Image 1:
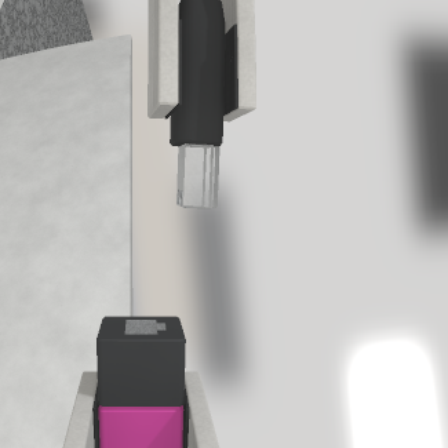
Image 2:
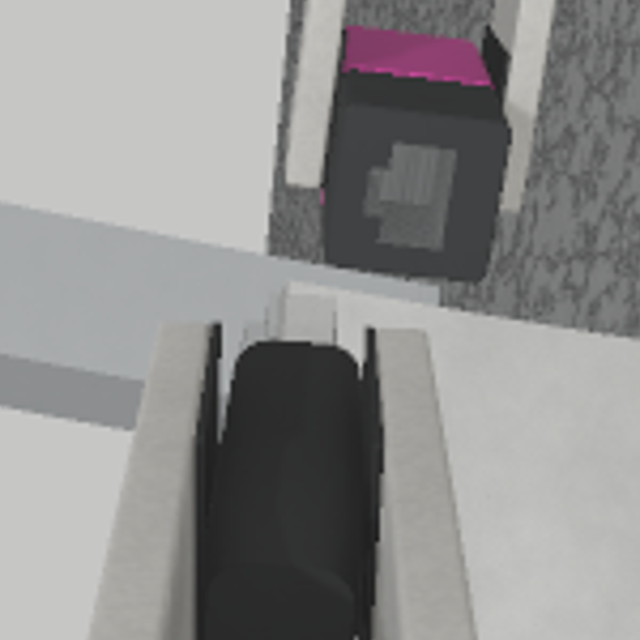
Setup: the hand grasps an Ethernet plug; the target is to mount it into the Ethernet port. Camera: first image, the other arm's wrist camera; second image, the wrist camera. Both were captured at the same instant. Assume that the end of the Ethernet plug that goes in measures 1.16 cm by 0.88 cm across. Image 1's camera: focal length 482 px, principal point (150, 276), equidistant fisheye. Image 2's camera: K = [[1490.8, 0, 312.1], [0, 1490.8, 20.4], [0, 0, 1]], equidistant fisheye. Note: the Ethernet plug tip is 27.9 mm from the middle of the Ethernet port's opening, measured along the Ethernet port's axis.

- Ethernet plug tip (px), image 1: (193, 206)
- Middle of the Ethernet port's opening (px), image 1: (141, 326)
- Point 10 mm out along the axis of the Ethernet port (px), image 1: (141, 285)
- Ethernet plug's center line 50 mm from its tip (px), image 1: (198, 9)
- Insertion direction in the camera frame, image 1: [-0.01, 0.98, 0.18]
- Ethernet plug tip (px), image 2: (299, 347)
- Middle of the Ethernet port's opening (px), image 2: (417, 197)
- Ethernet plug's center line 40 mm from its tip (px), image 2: (283, 560)
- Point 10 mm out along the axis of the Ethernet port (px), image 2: (423, 228)
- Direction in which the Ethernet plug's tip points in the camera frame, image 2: [0.02, -0.20, 0.98]
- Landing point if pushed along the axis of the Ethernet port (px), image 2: (301, 243)
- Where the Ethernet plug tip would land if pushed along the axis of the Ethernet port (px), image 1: (190, 318)

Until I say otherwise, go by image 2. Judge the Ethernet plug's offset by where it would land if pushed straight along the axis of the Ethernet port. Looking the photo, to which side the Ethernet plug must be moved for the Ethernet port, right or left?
Right

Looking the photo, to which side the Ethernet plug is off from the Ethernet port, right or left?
Left

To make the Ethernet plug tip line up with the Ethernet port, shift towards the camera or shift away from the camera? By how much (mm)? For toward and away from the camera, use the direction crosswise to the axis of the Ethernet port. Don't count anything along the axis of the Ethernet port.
Towards, 4.6 mm

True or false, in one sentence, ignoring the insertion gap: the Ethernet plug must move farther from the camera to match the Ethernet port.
False, it must not move farther from the camera.

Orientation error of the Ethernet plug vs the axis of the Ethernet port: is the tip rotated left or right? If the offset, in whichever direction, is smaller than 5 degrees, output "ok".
ok

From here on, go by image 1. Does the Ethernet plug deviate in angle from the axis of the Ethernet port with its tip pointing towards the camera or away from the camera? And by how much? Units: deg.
Away, 1 degree

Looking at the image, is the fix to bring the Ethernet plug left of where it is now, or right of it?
The fix is to bring it left.
